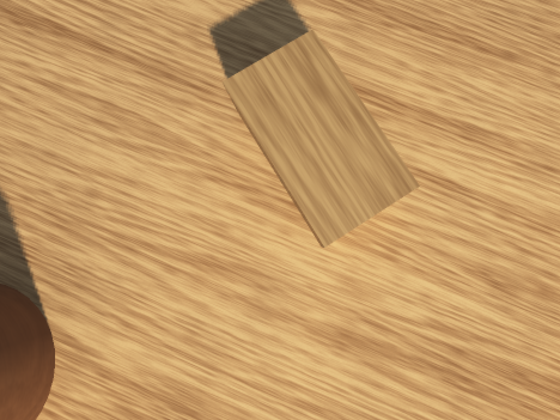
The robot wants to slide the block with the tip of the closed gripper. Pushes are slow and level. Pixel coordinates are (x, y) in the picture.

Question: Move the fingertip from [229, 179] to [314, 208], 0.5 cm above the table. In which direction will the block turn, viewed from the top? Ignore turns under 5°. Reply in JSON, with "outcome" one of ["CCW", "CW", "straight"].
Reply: {"outcome": "CCW"}
